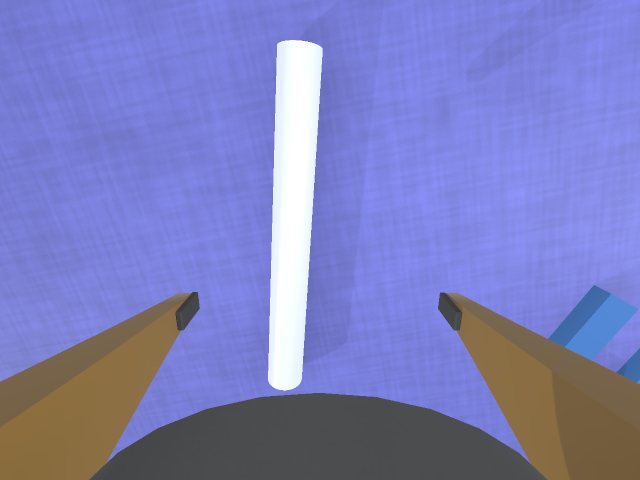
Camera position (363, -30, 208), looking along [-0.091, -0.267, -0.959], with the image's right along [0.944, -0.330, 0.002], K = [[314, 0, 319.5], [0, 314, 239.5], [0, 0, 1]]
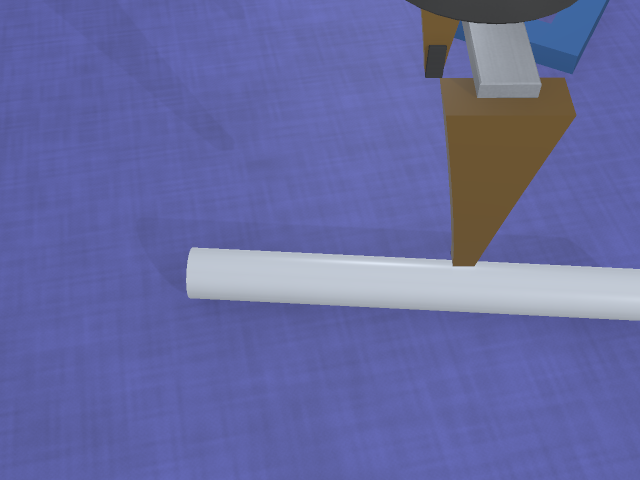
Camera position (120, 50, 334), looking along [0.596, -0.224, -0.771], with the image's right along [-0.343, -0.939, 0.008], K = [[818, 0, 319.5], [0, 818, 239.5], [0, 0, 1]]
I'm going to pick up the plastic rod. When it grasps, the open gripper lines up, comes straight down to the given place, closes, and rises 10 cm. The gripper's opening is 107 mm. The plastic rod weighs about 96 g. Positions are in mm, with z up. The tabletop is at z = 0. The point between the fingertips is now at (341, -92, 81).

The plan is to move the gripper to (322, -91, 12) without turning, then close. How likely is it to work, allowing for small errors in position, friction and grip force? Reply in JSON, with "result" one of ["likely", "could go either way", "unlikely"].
{"result": "likely"}

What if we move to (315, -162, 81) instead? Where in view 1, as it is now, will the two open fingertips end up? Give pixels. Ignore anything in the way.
(212, 431) and (420, 431)
